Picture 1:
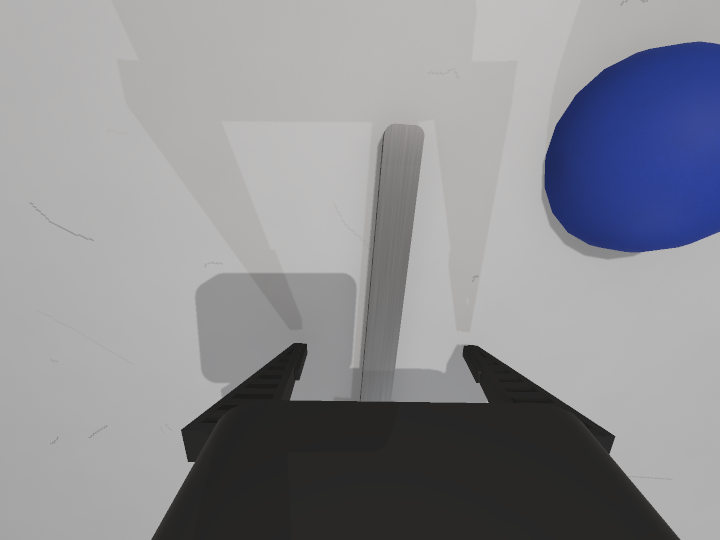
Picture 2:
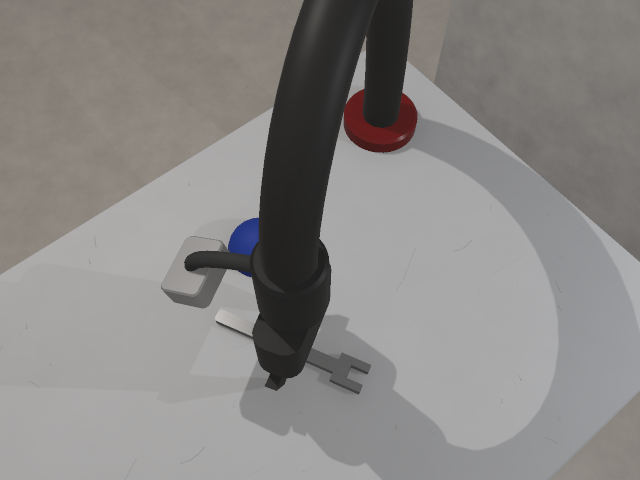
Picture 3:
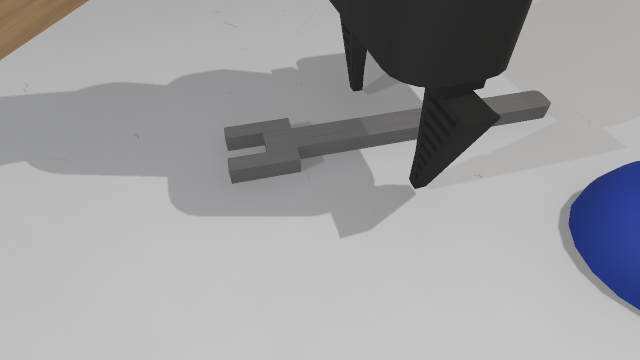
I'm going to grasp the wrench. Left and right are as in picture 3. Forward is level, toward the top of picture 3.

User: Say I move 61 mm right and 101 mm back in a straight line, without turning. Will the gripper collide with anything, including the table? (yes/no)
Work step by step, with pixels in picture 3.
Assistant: Path of the gripper's tip: [382, 129] to [604, 330]
Height above the table: 5 mm to 5 mm
After 27 mm, a finger hits the wrench at [384, 113].
Answer: yes
